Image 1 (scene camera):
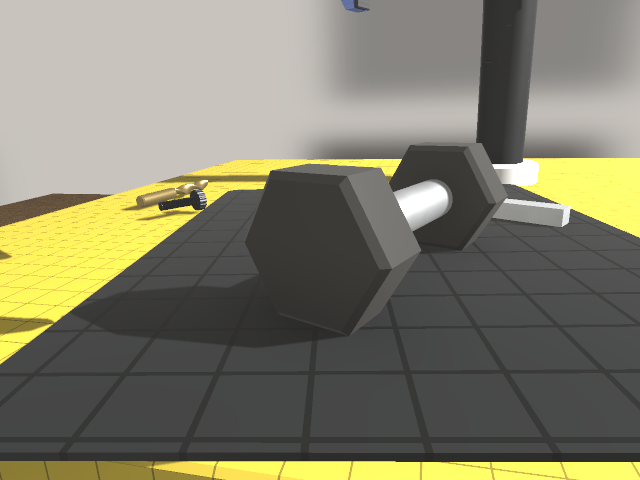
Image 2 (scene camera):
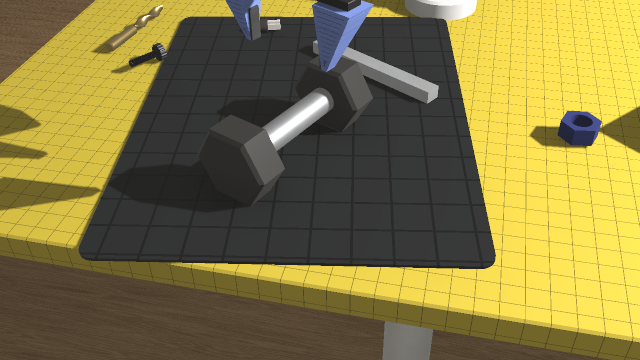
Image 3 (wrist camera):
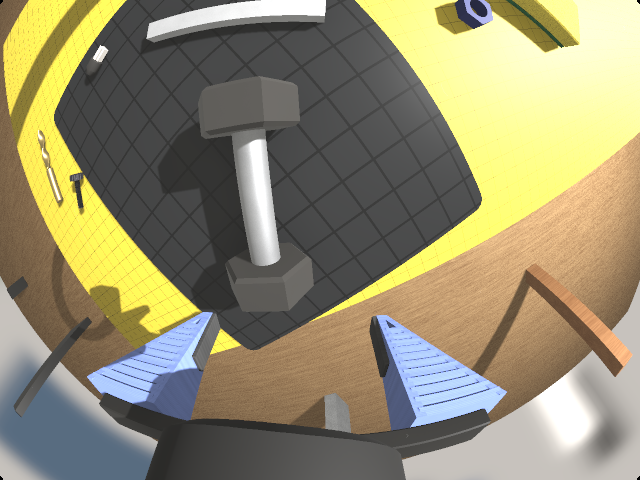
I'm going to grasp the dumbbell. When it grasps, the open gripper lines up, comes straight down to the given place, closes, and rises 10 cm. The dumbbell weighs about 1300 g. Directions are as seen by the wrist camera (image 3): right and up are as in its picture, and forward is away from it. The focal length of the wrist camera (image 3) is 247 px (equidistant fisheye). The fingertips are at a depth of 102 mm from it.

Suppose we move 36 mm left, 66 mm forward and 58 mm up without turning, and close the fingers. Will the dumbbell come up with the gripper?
No
